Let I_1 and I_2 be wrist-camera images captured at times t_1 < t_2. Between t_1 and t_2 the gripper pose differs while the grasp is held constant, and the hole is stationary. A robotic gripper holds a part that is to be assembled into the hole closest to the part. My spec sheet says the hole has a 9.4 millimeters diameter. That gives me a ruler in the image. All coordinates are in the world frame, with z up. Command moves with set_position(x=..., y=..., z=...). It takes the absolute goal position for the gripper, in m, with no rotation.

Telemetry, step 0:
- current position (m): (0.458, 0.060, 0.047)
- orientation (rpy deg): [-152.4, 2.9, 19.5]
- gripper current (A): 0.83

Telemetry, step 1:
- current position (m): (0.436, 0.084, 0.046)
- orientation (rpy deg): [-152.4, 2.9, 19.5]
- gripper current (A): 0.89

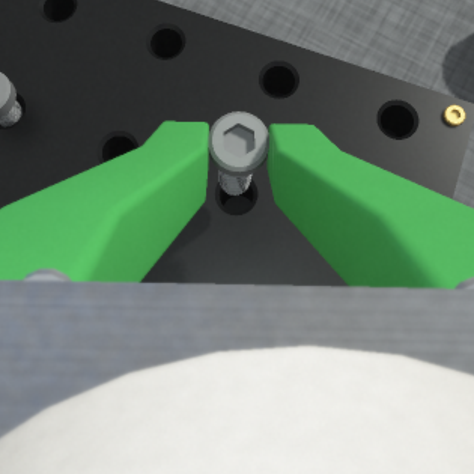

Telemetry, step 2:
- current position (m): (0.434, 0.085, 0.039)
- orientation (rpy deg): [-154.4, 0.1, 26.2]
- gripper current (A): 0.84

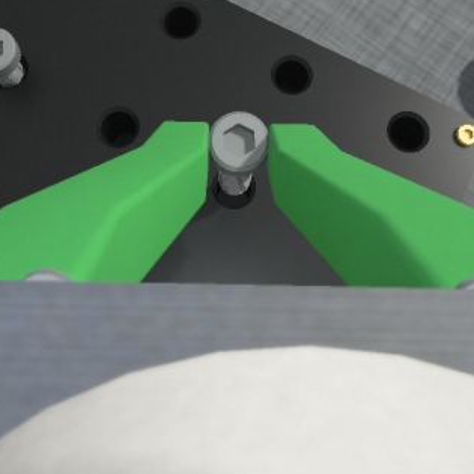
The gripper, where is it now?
(0.434, 0.085, 0.039)
